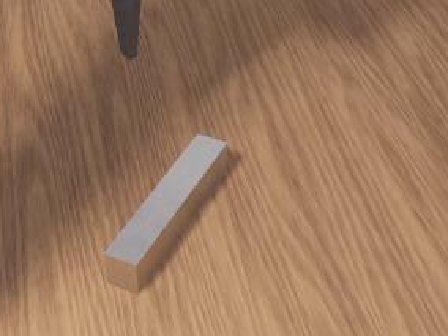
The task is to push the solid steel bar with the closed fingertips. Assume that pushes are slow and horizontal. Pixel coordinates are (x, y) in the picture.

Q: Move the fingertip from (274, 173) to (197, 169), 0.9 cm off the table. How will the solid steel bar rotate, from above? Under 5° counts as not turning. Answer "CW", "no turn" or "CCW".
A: CCW
